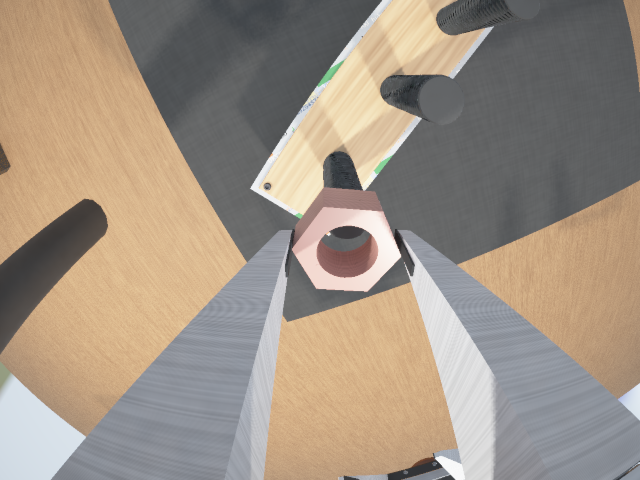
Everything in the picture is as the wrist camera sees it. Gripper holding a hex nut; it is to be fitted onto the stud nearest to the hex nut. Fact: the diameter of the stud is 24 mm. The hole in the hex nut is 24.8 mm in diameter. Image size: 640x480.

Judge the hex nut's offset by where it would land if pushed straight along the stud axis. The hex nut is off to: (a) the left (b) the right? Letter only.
a
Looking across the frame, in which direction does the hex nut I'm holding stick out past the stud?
To the left.
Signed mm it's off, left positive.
2.0 mm
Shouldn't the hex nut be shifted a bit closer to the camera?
No
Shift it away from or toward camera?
Away
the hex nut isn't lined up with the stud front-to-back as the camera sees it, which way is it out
forward, toward the camera
